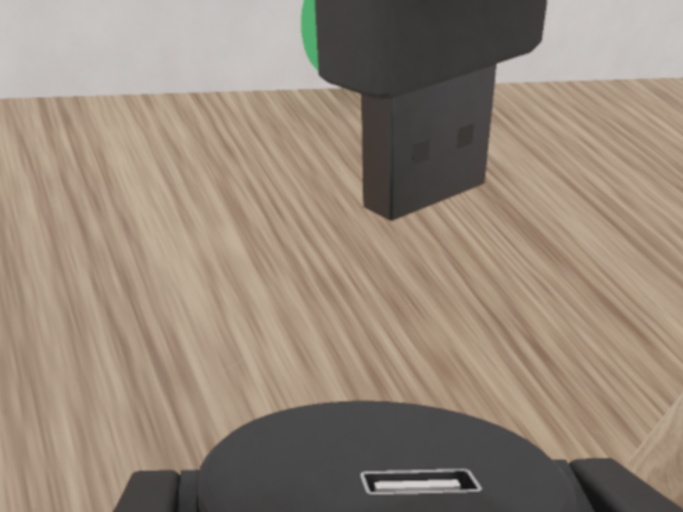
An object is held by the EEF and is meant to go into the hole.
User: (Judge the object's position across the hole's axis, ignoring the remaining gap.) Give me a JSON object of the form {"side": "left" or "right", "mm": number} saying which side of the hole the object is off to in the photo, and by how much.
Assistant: {"side": "left", "mm": 2}

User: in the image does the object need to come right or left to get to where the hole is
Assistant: right

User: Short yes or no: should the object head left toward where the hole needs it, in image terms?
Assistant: No

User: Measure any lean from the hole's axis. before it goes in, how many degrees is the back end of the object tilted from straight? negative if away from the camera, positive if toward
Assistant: +19°

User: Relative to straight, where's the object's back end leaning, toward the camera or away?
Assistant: It's leaning toward the camera.

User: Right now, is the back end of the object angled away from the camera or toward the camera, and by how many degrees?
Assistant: Toward the camera, 19 degrees

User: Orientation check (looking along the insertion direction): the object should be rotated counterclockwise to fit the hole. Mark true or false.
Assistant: False

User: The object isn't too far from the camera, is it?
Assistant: Yes, it is.

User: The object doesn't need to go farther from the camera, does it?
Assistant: No, it doesn't.

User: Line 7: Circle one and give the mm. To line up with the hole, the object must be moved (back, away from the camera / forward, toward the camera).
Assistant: Forward, toward the camera, 1 mm
